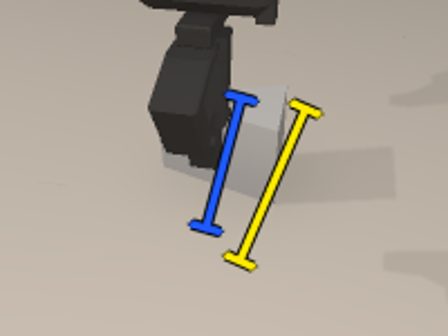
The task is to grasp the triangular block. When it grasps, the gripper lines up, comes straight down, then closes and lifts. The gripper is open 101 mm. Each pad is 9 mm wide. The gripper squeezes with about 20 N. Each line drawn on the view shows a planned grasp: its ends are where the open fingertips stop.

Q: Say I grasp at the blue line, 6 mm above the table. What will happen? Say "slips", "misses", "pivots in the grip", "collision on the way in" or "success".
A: success
